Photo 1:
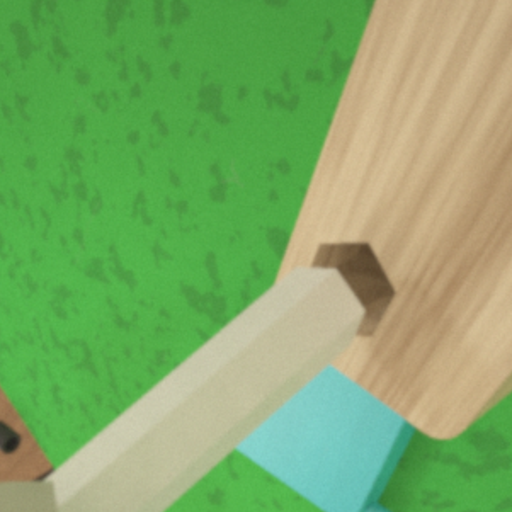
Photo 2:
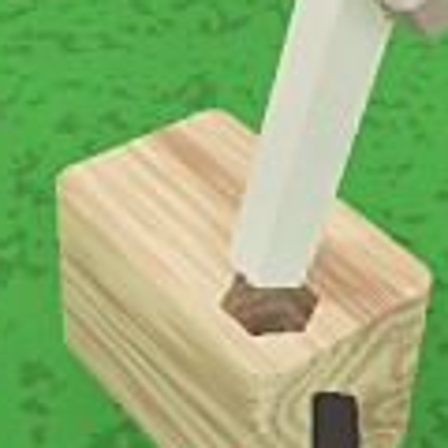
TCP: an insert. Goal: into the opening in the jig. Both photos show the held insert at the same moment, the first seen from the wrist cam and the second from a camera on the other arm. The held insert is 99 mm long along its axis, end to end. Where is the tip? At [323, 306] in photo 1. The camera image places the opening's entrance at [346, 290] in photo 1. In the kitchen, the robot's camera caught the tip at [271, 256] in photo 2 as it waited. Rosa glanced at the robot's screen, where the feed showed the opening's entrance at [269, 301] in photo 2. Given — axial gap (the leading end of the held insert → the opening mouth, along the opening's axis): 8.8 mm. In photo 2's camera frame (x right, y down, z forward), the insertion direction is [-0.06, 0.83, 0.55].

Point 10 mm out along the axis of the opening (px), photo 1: [308, 315]
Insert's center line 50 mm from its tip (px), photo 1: [111, 490]
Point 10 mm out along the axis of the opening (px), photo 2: [273, 261]
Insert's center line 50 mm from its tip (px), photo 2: [333, 50]
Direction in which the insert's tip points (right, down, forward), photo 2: [-0.20, 0.74, 0.64]
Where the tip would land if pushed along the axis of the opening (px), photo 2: [268, 292]
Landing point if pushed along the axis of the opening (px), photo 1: [356, 284]

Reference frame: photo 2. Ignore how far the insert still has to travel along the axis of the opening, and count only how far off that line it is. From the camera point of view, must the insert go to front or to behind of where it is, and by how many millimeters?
To front, 2.4 mm

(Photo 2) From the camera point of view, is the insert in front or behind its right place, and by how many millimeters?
Behind, 2.4 mm

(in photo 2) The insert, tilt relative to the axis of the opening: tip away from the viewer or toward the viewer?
Away

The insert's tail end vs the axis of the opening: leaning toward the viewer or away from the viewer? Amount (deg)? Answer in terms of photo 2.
Toward, 6.3°

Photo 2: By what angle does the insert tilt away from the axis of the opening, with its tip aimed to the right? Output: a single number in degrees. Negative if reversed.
-8.6

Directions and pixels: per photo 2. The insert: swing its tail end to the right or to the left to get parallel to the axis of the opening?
Left

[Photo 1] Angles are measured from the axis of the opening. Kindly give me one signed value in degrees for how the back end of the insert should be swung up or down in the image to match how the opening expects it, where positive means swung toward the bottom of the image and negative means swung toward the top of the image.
-6.9°
